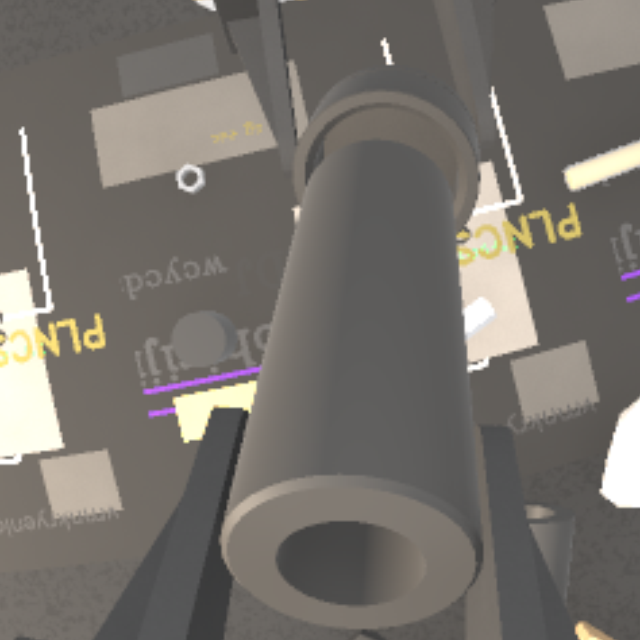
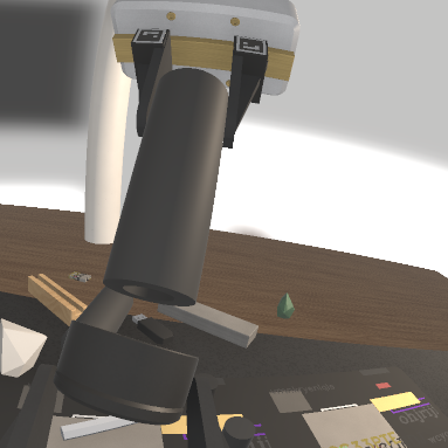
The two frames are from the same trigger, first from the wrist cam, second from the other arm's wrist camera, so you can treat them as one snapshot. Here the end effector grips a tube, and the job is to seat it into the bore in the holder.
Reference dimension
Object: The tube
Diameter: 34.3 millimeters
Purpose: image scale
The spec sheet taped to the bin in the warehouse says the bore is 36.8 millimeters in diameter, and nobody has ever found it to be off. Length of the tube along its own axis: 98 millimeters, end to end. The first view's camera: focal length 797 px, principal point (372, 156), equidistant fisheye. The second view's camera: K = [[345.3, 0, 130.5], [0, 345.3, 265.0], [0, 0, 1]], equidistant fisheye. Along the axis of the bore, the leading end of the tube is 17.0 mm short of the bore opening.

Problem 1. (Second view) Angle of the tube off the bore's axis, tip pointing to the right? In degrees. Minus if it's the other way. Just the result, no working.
4
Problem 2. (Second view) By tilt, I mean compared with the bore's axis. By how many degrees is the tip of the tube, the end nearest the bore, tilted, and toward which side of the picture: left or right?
4° to the right
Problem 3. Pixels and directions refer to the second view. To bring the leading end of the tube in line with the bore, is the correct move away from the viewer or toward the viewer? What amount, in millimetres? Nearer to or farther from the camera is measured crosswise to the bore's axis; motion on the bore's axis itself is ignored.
Away, 0.6 mm
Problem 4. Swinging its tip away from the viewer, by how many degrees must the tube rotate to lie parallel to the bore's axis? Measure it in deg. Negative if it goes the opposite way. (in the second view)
3
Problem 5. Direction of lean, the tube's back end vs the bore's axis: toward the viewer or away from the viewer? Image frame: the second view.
Away
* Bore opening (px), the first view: (385, 180)
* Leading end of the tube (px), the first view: (378, 208)
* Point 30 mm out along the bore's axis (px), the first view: (371, 236)
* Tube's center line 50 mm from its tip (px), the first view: (367, 343)
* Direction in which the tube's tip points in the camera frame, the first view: [0.04, -0.42, 0.91]
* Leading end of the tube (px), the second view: (149, 293)
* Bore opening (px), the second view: (135, 339)
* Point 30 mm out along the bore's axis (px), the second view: (159, 260)
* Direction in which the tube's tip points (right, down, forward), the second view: [-0.23, 0.94, -0.25]
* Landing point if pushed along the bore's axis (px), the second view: (135, 339)
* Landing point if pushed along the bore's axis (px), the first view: (385, 178)
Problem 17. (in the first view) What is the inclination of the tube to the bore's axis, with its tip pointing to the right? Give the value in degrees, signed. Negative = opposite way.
-4
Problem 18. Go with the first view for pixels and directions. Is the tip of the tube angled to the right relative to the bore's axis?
No
